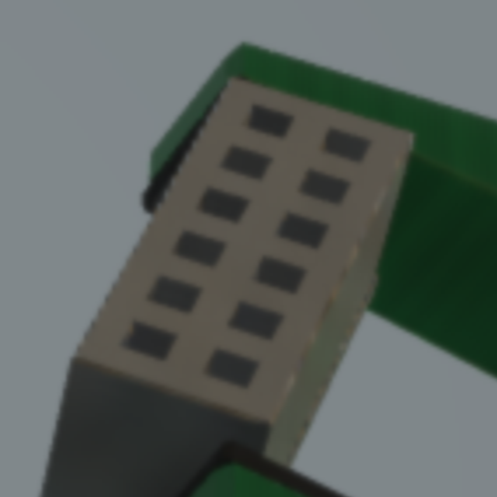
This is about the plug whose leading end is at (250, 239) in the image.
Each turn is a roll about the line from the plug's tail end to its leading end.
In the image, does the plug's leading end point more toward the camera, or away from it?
toward
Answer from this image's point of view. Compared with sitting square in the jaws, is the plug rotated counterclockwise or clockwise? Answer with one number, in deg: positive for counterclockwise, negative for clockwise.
-16
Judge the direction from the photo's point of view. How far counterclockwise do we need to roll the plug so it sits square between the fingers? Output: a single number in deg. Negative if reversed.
16
